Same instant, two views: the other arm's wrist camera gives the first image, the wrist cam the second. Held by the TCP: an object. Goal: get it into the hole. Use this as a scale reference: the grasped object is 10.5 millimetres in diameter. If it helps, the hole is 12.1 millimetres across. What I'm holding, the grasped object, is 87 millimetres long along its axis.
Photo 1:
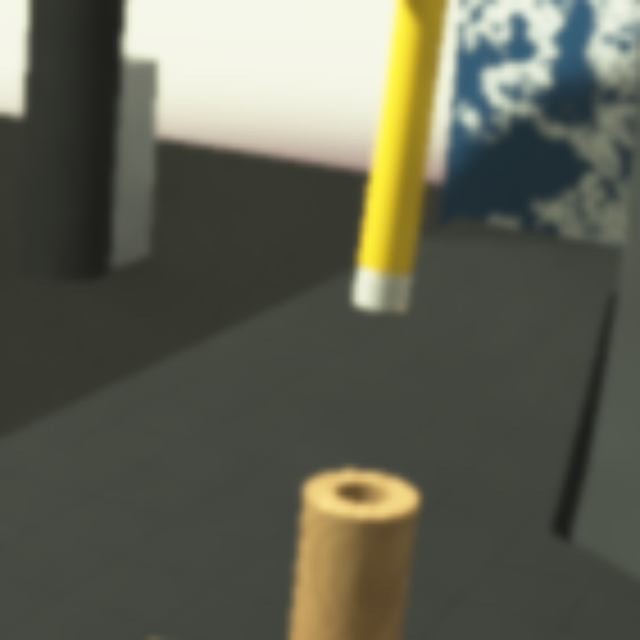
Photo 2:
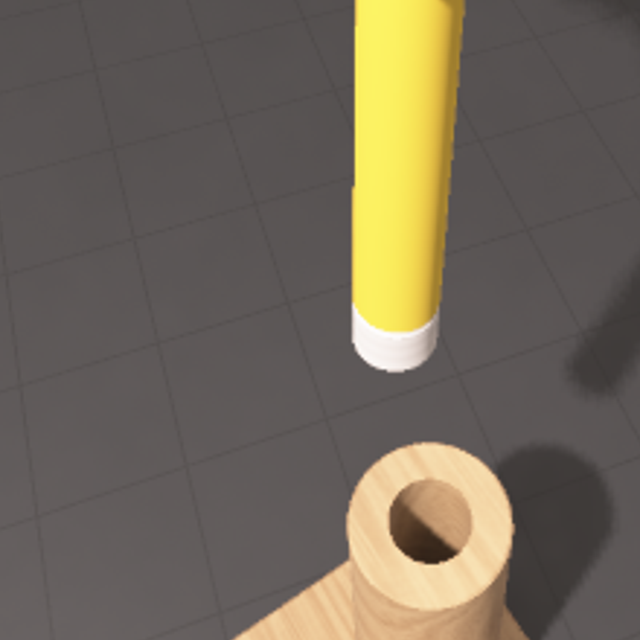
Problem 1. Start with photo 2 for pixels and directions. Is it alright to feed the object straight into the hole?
No. Swing the object's top 2° toward the camera, pivoting on its leading end. Shift the object 4.9 mm right and 5.1 mm toward the camera. Then guide it straight in.

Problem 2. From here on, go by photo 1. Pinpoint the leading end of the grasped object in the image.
(379, 307)

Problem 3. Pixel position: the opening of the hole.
(362, 493)

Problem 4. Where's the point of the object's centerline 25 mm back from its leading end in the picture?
(397, 188)

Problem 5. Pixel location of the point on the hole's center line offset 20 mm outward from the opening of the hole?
(371, 403)

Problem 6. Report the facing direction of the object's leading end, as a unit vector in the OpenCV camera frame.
[-0.10, 0.96, 0.27]

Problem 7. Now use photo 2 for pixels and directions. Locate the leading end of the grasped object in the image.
(394, 338)

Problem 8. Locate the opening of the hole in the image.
(430, 520)

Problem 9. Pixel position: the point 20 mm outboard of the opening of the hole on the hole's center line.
(432, 450)

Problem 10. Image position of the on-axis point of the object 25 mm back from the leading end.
(400, 206)

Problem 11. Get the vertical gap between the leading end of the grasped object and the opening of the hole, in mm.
38.2 mm

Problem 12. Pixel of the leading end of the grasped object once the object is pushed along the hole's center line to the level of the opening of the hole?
(396, 485)

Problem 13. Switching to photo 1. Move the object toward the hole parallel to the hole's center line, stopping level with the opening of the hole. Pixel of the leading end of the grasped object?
(362, 480)

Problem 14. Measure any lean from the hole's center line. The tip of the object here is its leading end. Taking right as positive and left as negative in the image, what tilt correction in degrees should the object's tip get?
3°

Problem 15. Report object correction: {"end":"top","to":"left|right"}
{"end":"top","to":"left"}

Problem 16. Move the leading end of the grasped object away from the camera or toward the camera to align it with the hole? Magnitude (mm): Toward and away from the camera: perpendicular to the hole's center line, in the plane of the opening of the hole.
Toward, 7.0 mm

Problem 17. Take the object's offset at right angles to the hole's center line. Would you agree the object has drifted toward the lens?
No
